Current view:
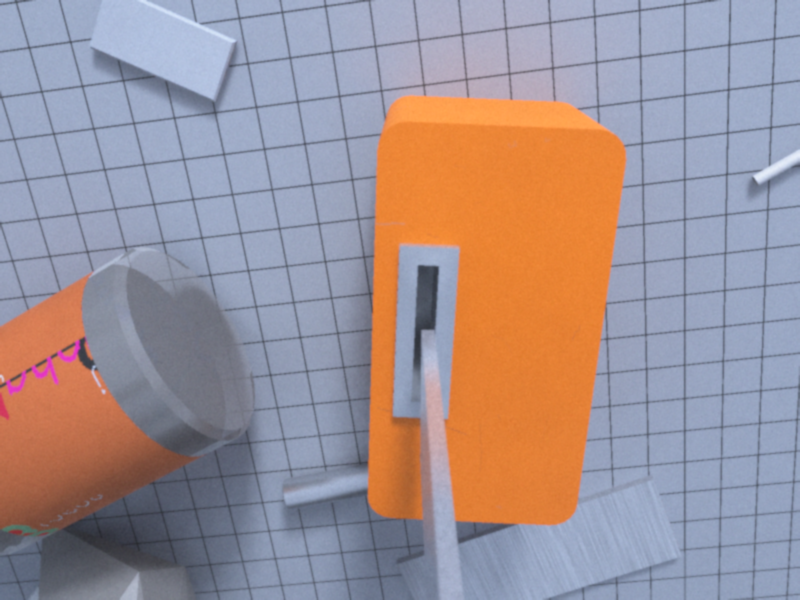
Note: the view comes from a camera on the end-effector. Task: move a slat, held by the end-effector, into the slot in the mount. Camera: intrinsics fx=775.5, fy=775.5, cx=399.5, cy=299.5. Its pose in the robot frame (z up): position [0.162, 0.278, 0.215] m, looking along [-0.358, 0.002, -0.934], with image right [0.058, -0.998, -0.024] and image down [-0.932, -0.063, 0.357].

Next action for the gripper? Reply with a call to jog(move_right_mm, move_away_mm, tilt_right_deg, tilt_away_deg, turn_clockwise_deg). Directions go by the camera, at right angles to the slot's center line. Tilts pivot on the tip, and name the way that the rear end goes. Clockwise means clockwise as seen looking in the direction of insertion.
jog(-0.3, -9.8, -1, 1, 2)
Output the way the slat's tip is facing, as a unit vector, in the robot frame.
[-0.01, 0.02, -1.00]
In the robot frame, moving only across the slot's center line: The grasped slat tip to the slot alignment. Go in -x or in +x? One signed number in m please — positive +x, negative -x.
0.010
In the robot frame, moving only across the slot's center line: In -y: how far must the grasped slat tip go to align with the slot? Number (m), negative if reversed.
-0.001
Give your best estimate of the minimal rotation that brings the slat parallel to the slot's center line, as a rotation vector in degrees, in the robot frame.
[-1, -1, 0]
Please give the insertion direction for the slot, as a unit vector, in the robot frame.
[0.00, 0.00, -1.00]
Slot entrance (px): (424, 336)
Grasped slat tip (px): (427, 397)
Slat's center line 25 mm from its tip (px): (431, 458)
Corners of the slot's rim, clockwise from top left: (417, 264), (439, 265), (431, 402), (411, 401)
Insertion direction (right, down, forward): [0.02, -0.36, 0.93]
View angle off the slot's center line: 24 deg
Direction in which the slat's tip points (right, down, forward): [0.00, -0.35, 0.94]
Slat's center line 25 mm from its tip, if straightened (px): (428, 459)
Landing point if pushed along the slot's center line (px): (426, 374)
